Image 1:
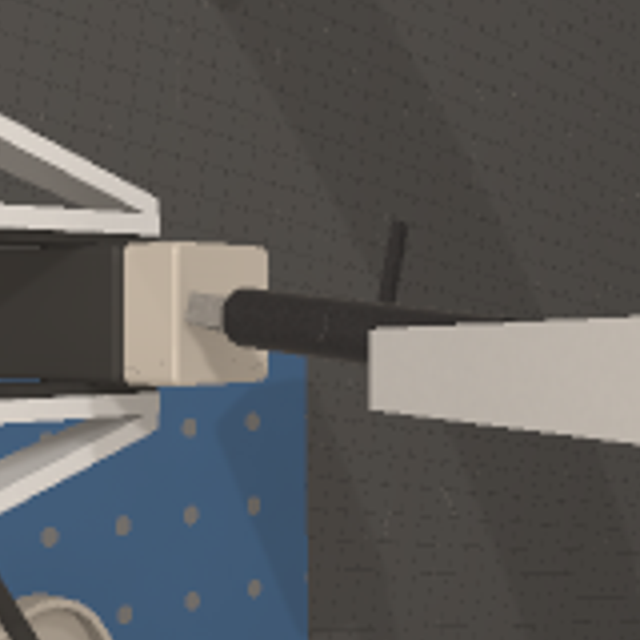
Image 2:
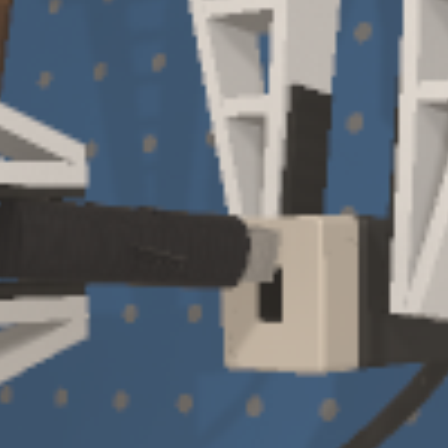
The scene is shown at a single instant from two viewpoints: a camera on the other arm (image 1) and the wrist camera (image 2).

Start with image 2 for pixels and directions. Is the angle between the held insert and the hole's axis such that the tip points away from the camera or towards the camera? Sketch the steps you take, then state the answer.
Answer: Tip at (267, 254)
30 mm back along its center line: (31, 240)
If it were straight, that would be at (52, 259)
The difference has a component of 21.6 px away from the camera
At about 7.39 px/mm, that's 21.6 / 7.39 = 2.9 mm
Its back end leans asin(2.9 / 30) = 6° that way, so its tip points towards the camera
Final answer: towards
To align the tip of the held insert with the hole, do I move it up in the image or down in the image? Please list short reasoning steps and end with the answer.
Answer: Tip at (267, 254), hole at (269, 294)
Gap along the axis ≈ 0.4 mm
Pushed straight in, it lands at (270, 254)
Its miss has a component of 39.7 px up in the image
Scale that way ≈ 9.69 px/mm
Offset = 39.7 / 9.69 = 4.1 mm
Final answer: down
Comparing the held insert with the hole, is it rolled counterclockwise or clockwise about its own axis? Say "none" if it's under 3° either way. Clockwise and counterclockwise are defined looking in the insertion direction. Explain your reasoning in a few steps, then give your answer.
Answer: Across its tip, its midline runs from (263, 279) to (271, 229)
Matched to the hole, that would run from (267, 280) to (268, 229)
So it's rolled about 11° clockwise
Final answer: clockwise
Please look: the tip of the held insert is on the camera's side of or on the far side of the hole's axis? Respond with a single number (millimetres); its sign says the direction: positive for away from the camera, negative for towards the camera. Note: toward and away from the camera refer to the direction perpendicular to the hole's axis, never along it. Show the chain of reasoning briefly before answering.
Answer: Image 2: tip at (267, 254), hole at (269, 294)
Image 1: tip at (203, 312), hole at (224, 313)
Let g be the gap along the axis, d the offset away from image 2's camera, and s the offset downward in image 2
s ≈ -4.1 mm
In image 2 it looks 0.0 mm out along the axis: 0.64 g + 0.77 d + 0.01 s = 0.0
In image 1 it looks -0.2 mm across the axis (down is positive): 1.0 d - 0.03 s = -0.2
Solving: g = 0.5 mm, d = -0.3 mm
Final answer: -0.3
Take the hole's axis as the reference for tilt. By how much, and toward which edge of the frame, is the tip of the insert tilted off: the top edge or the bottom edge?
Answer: 4° toward the bottom edge
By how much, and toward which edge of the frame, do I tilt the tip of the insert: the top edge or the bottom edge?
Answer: 4° toward the top edge
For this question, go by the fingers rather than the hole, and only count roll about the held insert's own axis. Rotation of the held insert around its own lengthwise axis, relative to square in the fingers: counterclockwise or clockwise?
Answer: clockwise
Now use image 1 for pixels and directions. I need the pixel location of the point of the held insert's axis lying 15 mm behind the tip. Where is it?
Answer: (331, 328)
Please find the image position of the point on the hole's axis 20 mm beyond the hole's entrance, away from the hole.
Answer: (403, 313)
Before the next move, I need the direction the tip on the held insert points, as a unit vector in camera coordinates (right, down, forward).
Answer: [-0.76, -0.10, 0.64]
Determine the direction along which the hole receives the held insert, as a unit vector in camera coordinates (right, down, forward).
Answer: [-0.80, 0.00, 0.60]
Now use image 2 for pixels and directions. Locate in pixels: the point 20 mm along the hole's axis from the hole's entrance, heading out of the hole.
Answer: (133, 301)
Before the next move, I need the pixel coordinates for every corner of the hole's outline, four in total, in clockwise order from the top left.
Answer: (257, 267), (281, 267), (282, 322), (257, 321)
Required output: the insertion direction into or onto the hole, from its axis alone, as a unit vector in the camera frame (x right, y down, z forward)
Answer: [0.70, -0.02, 0.71]
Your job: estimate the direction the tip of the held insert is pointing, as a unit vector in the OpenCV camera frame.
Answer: [0.77, 0.04, 0.64]
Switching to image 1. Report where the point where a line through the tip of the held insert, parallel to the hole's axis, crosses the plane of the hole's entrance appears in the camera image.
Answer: (200, 312)
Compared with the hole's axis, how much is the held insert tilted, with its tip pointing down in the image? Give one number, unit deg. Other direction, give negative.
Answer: -6
